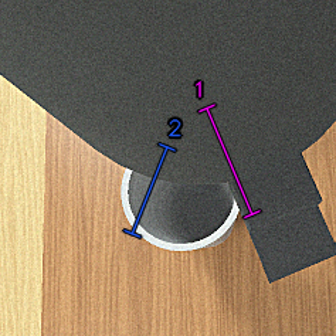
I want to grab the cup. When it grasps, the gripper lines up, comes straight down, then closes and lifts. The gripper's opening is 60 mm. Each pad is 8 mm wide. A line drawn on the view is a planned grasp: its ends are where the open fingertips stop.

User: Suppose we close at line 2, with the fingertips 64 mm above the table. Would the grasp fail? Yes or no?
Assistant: Yes
